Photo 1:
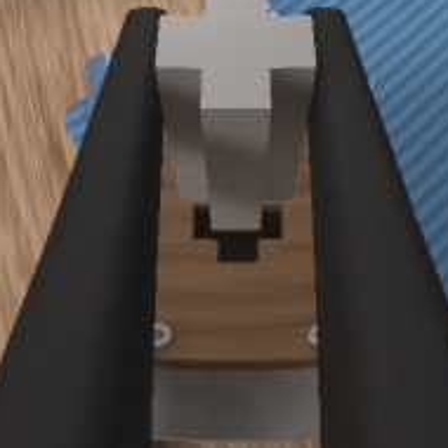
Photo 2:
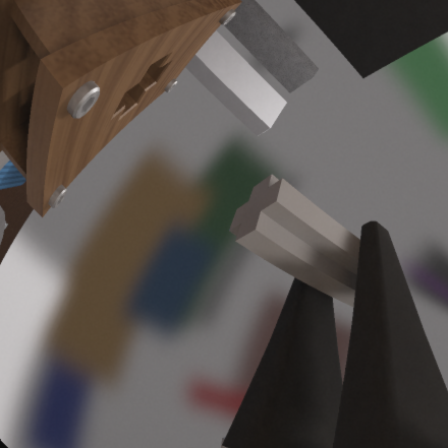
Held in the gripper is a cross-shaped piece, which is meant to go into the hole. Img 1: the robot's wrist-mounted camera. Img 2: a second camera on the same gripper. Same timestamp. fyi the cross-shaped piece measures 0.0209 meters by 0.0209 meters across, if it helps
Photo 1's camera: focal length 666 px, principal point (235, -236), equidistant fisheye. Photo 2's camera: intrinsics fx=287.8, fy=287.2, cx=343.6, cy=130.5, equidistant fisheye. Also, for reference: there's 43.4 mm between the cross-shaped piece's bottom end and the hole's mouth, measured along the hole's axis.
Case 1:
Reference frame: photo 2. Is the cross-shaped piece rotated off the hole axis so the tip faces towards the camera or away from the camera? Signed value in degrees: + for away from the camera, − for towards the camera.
0
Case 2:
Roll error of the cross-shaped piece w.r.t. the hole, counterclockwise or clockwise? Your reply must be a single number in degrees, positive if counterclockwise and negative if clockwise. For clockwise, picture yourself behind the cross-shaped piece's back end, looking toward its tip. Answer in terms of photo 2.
0
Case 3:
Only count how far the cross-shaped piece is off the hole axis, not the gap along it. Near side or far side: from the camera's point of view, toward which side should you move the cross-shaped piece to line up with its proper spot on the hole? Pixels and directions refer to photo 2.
Far side
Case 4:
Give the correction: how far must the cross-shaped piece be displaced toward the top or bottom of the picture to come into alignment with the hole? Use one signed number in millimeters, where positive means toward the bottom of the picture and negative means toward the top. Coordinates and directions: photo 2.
-3.9 mm
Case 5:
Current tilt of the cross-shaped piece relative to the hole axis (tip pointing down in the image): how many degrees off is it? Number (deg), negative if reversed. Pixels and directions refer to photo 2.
0
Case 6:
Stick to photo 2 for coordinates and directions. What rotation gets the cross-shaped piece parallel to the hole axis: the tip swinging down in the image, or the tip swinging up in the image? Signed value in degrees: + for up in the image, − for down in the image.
0
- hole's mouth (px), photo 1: (238, 222)
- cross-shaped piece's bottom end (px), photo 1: (235, 180)
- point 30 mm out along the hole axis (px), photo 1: (239, 177)
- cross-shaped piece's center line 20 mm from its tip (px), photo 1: (235, 135)
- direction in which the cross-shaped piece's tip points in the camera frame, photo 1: [0.00, 0.85, 0.52]
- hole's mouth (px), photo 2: (143, 87)
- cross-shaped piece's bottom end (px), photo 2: (254, 205)
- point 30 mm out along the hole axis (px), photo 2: (222, 161)
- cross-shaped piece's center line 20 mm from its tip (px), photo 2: (305, 242)
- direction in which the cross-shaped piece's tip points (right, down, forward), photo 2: [-0.63, -0.66, -0.40]
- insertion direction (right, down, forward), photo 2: [-0.63, -0.66, -0.40]
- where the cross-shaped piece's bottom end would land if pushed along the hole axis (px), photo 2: (130, 95)
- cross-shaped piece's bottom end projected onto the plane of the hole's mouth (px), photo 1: (235, 245)
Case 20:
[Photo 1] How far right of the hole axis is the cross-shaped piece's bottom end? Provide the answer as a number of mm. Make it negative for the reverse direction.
-0.6
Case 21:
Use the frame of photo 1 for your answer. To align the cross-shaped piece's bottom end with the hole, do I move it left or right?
right
